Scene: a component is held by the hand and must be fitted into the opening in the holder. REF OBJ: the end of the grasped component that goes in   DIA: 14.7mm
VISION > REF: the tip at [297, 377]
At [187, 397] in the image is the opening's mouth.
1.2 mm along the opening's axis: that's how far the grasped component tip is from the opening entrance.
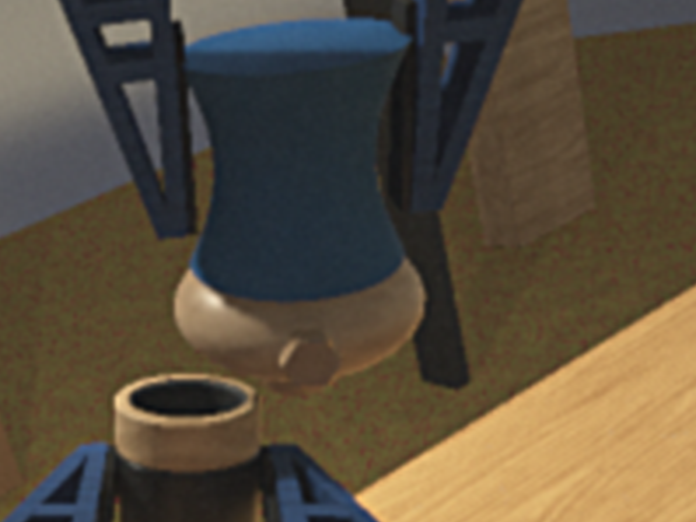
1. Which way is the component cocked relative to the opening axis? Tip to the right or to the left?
right

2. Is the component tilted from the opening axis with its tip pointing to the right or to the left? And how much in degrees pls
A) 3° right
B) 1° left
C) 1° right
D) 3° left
A

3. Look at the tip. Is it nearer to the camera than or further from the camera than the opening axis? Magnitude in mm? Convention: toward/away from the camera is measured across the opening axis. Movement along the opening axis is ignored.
further, 6.1 mm

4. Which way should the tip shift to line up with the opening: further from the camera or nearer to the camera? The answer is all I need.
nearer

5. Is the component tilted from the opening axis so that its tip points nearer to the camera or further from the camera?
further

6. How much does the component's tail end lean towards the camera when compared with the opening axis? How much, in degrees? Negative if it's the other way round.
11
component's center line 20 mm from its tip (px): [295, 257]
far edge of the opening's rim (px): [189, 379]
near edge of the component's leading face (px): [299, 395]
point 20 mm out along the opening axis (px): [185, 267]
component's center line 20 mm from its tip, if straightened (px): [301, 249]
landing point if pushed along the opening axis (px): [297, 384]
